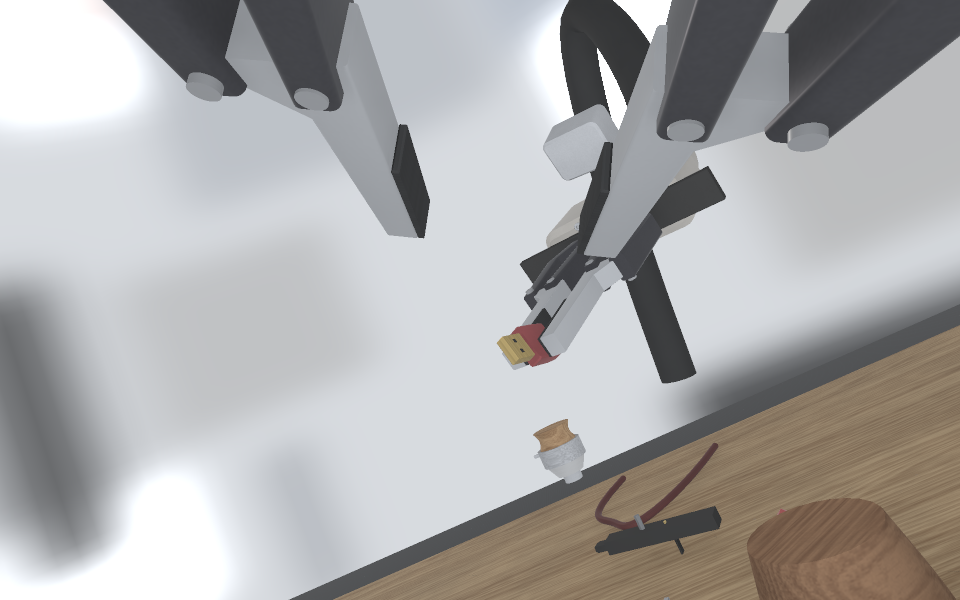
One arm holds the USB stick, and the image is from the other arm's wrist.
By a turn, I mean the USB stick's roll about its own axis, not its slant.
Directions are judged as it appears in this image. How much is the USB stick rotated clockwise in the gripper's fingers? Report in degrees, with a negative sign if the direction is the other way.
-23
